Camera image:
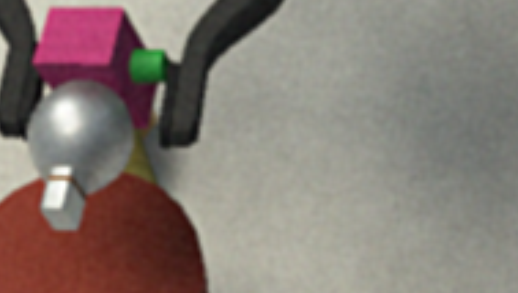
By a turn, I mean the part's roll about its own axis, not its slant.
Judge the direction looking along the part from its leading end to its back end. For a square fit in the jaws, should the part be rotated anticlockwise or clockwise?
clockwise
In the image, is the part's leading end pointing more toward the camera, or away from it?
toward
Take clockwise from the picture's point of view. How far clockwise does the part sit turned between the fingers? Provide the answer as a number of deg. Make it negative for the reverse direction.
-13
